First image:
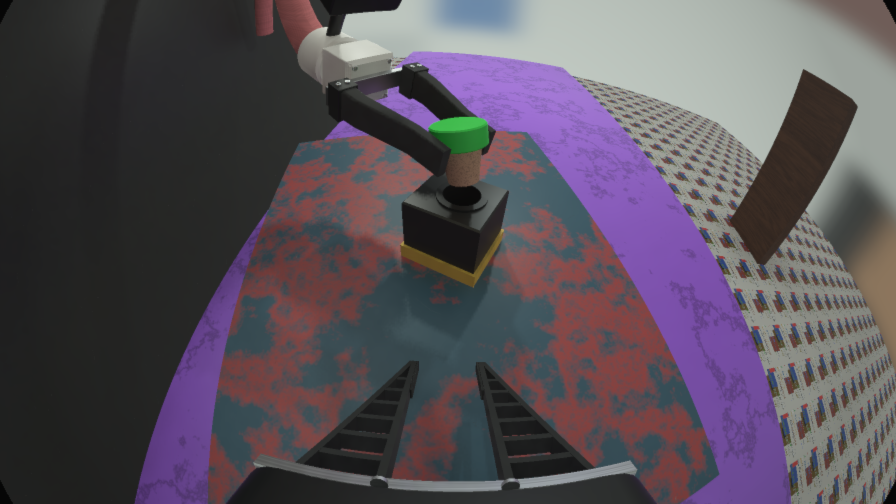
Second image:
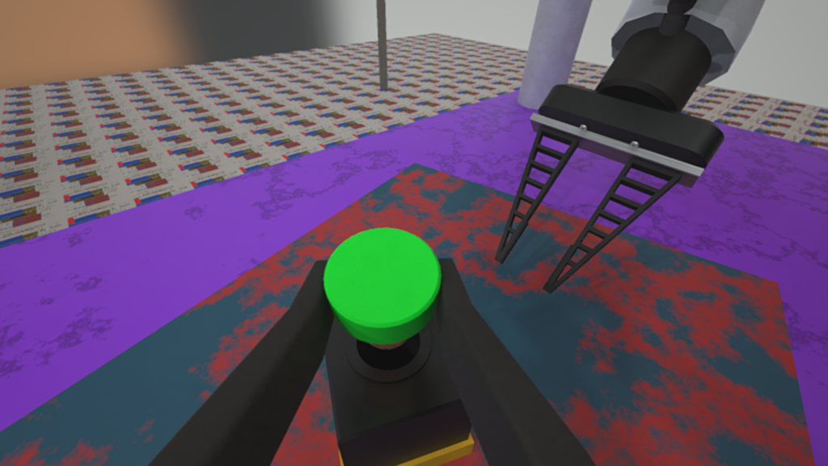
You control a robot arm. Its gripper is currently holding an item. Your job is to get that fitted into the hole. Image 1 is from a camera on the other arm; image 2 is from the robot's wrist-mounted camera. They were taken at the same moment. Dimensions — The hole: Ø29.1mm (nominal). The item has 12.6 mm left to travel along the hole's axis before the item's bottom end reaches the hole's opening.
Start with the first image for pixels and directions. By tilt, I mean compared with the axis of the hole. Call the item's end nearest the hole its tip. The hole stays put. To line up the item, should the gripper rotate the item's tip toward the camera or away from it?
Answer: Rotate the tip 8° away from the camera.
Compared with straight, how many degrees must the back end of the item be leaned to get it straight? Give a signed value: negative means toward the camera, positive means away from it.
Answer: -8°
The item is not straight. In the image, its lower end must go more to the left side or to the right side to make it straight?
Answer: left
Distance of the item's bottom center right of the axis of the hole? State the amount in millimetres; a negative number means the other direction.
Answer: 0
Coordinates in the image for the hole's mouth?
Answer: [462, 194]
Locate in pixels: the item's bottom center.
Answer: [463, 179]
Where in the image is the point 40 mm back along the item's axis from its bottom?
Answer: [458, 126]
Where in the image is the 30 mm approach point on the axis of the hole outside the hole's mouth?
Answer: [465, 159]
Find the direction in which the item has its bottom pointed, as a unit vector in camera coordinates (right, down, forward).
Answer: [0.12, 0.79, 0.60]
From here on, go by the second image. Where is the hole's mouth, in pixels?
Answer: [388, 340]
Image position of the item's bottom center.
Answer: [387, 323]
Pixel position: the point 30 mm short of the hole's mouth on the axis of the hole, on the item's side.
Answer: [386, 296]
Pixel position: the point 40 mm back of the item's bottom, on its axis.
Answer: [383, 274]
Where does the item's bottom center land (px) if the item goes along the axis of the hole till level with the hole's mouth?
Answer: [388, 340]
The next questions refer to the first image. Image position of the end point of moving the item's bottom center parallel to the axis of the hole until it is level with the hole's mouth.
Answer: [462, 194]
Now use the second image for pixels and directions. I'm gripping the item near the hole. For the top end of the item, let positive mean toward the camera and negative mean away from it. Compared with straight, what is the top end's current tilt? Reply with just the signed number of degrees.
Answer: 13
